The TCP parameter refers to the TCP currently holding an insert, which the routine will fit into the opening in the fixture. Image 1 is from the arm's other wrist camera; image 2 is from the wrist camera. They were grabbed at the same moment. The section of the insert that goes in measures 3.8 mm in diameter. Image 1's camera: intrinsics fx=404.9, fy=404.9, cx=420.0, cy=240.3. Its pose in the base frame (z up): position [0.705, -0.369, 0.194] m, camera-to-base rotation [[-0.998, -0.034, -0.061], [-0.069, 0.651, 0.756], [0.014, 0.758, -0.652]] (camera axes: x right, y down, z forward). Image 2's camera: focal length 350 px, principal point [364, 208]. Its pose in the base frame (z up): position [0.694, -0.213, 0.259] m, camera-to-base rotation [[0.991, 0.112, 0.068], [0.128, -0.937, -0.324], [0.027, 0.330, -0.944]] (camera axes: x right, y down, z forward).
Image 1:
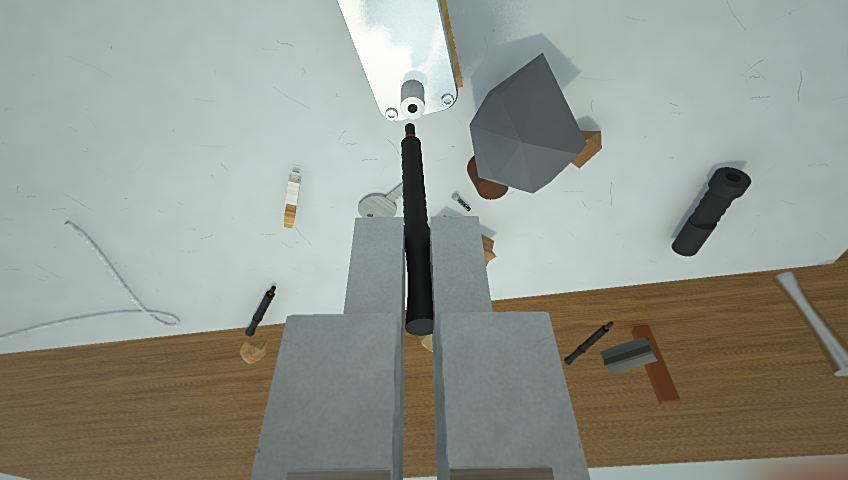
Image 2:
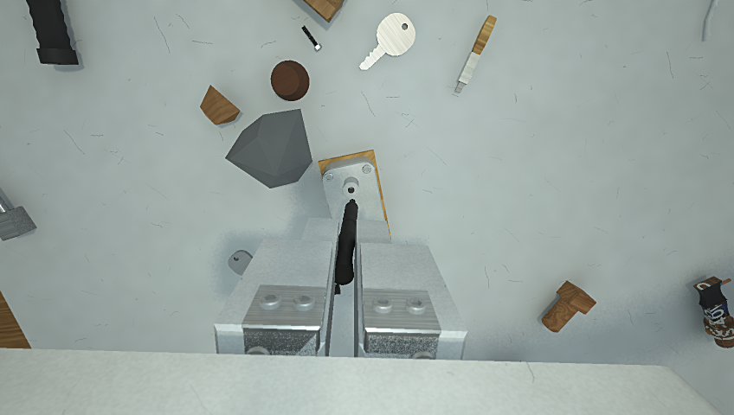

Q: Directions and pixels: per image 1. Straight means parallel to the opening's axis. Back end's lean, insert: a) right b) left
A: a
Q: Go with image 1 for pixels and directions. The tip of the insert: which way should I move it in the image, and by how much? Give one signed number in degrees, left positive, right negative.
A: -2°
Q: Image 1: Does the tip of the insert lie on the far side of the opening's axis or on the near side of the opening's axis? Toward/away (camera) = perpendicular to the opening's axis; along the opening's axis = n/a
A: near side
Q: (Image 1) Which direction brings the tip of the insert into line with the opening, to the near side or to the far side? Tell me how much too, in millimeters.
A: far side, 2 mm
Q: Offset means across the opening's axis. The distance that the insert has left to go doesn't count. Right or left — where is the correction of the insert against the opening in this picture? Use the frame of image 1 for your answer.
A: Right
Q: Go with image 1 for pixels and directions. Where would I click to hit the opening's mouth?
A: [412, 108]
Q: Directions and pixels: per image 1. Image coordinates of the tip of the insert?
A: [409, 127]
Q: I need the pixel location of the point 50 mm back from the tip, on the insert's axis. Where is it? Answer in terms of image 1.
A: [415, 219]
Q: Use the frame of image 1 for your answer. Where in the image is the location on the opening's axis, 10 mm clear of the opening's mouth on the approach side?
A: [412, 121]
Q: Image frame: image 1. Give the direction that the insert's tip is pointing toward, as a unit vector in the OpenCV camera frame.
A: [-0.05, -0.76, 0.65]
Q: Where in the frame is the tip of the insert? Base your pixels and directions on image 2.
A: [352, 201]
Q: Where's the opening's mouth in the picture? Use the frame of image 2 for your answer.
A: [351, 190]
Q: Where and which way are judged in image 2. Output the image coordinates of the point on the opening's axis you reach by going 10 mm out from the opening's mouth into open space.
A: [351, 194]
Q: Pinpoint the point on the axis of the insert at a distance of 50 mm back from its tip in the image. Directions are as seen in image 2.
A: [347, 234]
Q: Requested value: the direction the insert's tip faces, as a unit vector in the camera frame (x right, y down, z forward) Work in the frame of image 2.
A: [0.01, -0.33, 0.94]
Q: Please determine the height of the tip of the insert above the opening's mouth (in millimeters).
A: 17 mm
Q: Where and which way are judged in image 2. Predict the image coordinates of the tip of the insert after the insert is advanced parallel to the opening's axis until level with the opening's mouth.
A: [352, 193]
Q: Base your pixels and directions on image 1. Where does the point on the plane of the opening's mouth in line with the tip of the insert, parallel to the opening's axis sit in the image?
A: [410, 103]
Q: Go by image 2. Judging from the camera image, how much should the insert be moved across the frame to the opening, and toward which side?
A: 1 mm toward the left
